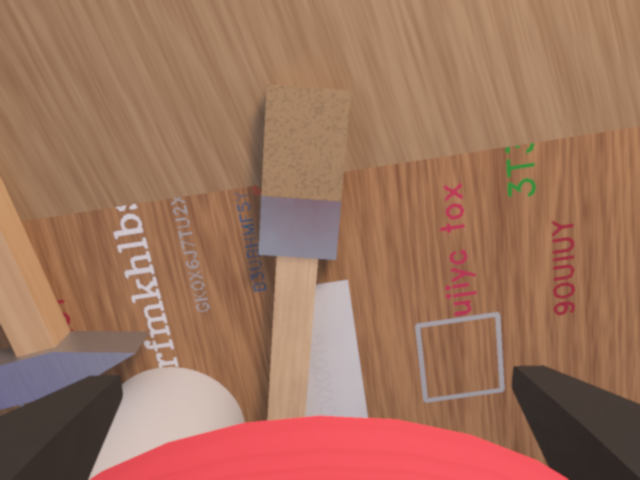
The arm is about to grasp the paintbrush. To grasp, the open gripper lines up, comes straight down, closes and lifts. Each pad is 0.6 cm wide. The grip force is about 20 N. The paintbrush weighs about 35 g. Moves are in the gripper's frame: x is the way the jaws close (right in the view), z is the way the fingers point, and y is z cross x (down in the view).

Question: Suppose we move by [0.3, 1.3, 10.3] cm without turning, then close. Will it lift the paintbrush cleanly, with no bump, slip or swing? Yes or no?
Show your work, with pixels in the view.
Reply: Open fingertips: [212, 281] and [429, 276]
Their height above the table: 1.4 cm
Way in: clear.
Between the pads: nothing. They close 0.2 cm short of it.
Answer: No

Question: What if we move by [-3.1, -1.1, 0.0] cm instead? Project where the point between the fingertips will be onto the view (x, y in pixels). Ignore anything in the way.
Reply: [188, 343]

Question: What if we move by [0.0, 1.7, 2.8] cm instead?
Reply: [317, 379]
